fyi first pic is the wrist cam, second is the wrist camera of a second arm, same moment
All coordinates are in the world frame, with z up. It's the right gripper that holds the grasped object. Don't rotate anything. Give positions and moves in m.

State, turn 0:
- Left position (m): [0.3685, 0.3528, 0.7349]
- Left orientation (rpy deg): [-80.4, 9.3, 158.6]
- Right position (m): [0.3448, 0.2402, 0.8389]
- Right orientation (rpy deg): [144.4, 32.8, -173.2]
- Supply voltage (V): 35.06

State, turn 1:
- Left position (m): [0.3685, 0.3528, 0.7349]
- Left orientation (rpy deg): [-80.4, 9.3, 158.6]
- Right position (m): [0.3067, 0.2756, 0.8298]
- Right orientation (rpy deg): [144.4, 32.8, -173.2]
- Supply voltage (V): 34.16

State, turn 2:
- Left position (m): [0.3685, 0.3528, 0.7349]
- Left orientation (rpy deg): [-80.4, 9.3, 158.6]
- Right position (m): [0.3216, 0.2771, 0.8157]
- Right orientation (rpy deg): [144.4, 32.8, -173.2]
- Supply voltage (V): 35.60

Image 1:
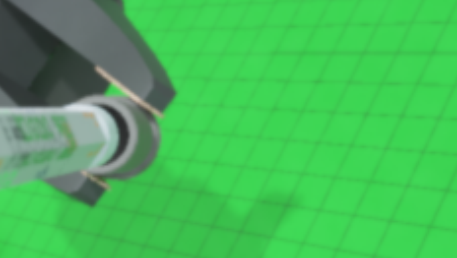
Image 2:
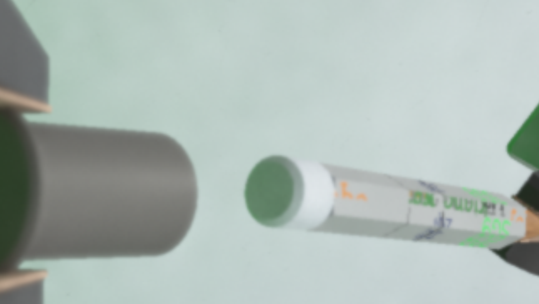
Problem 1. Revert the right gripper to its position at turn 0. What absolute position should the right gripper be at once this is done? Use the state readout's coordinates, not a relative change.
[0.3448, 0.2402, 0.8389]
